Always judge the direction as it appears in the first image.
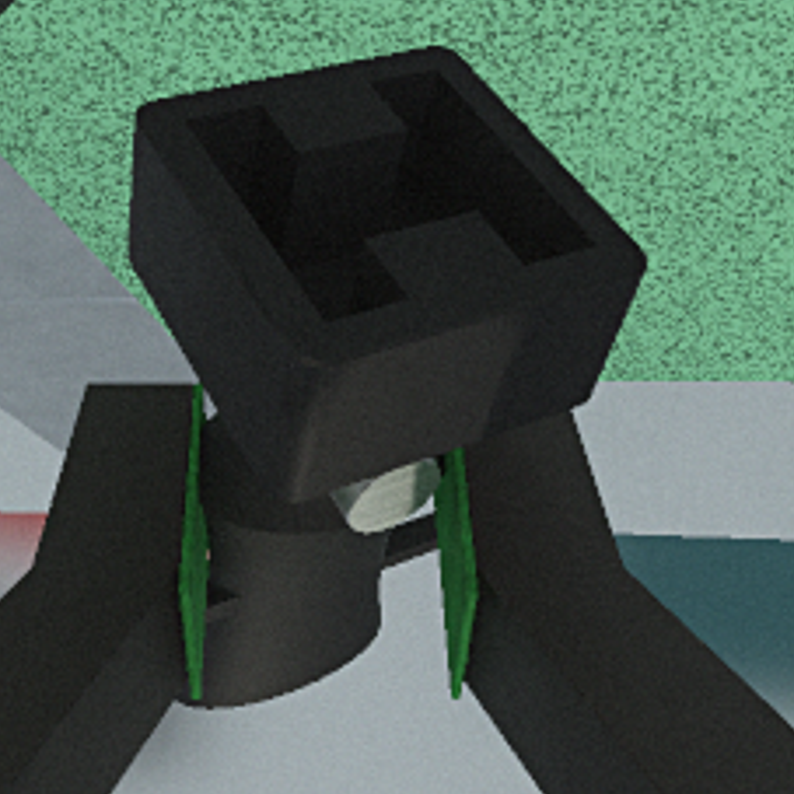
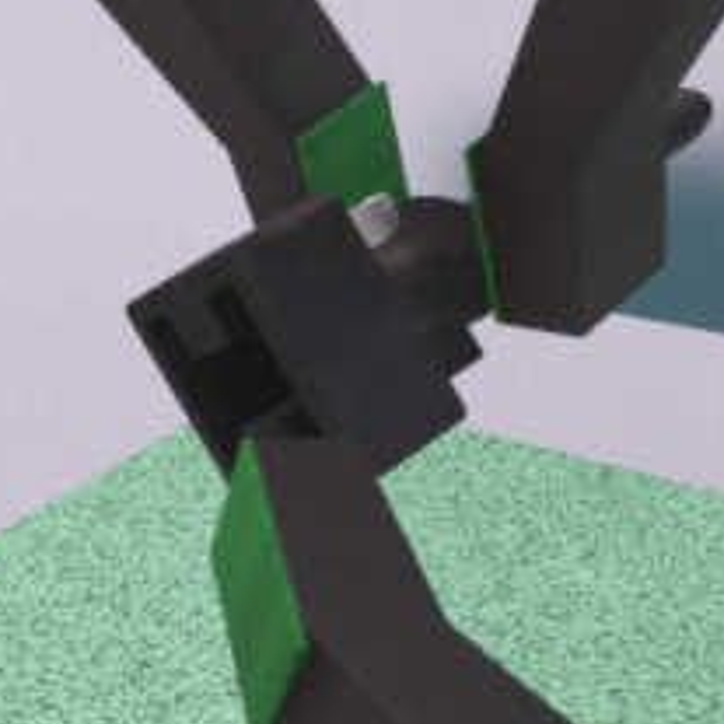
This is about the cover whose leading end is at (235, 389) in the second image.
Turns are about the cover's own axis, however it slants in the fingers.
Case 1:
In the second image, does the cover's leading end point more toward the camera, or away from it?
Toward
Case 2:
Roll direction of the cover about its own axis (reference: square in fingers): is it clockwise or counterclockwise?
Counterclockwise
